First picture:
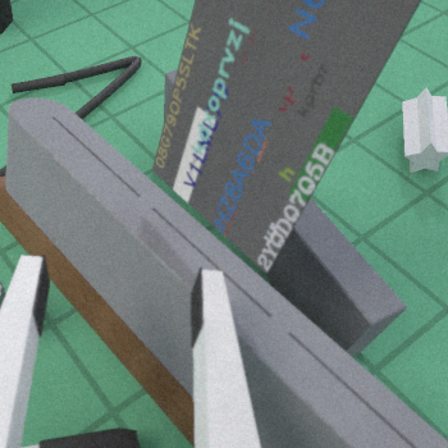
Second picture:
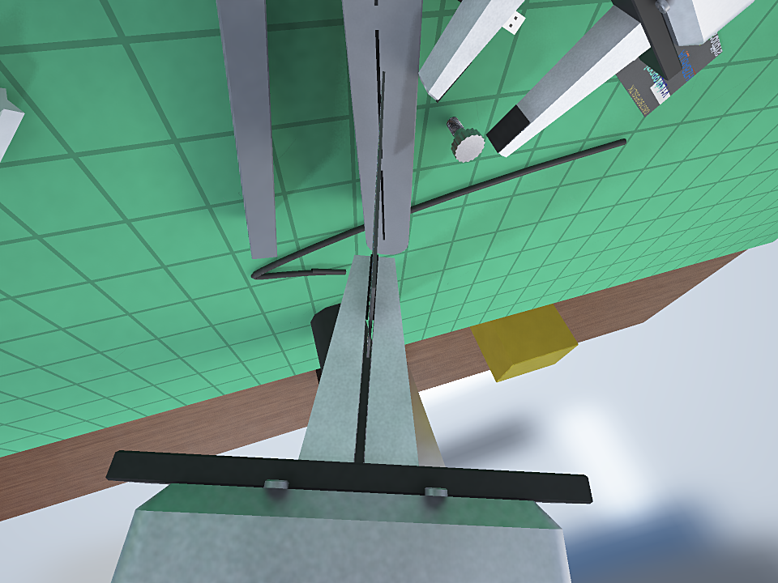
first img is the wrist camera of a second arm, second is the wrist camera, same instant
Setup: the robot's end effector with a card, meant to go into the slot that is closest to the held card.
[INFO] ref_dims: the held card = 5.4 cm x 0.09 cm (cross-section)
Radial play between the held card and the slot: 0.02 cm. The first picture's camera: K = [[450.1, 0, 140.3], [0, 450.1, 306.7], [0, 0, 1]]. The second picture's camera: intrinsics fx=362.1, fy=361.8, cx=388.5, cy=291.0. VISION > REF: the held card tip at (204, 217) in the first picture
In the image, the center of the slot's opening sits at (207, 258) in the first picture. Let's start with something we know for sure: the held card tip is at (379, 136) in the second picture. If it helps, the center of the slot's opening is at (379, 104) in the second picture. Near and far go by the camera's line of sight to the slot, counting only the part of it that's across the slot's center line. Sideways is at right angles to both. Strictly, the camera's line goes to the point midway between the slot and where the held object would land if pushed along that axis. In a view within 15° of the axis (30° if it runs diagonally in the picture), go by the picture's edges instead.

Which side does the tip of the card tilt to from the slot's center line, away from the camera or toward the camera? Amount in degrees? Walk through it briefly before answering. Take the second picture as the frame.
If it were straight, the card would be seen about 36° from end-on
It's seen about 39° from end-on
Its rear end leans 39 - 36 = 3° away from the camera, so its tip points toward the camera
So: 3° toward
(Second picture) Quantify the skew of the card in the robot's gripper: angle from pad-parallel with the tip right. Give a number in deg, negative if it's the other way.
-1
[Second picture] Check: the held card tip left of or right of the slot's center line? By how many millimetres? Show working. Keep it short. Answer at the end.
Tip at (379, 136), slot at (379, 104)
Gap along the axis ≈ 11.6 mm
Pushed straight in, it lands at (381, 119)
Its miss has a component of 3.1 px right
Scale that way ≈ 2.38 px/mm
Offset = 3.1 / 2.38 = 1.3 mm
So: 1.3 mm right
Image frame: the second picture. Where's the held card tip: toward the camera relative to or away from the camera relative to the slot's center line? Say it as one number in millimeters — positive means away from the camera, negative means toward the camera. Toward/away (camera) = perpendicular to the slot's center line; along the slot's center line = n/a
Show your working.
The second picture: tip at (379, 136), slot at (379, 104)
The first picture: tip at (204, 217), slot at (207, 258)
Let g be the gap along the axis, d the offset away from the second picture's camera, and s the offset to the right in the second picture
s ≈ 1.3 mm
In the second picture it looks 11.8 mm out along the axis: 0.53 g + 0.85 d - 0.01 s = 11.8
In the first picture it looks 10.8 mm out along the axis: 0.8 g + 0.33 d - 0.51 s = 10.8
Solving: g = 11.6 mm, d = 6.7 mm
So: 6.7
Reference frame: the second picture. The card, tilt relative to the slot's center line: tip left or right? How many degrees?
1° left
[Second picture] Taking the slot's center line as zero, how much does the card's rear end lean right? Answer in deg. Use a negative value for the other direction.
1
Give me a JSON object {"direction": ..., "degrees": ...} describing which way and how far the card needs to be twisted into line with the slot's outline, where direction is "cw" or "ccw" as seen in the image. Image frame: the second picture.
{"direction": "ccw", "degrees": 5}
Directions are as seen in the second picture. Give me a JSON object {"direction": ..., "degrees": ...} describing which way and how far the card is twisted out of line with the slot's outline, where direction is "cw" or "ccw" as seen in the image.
{"direction": "cw", "degrees": 5}
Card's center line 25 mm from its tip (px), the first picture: (233, 141)
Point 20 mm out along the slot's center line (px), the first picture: (232, 208)
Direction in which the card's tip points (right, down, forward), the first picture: [-0.21, 0.67, 0.71]
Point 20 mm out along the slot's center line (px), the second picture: (376, 134)
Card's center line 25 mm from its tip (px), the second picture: (377, 181)
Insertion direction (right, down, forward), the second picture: [0.04, -0.86, 0.51]
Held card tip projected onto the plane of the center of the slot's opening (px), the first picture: (192, 245)
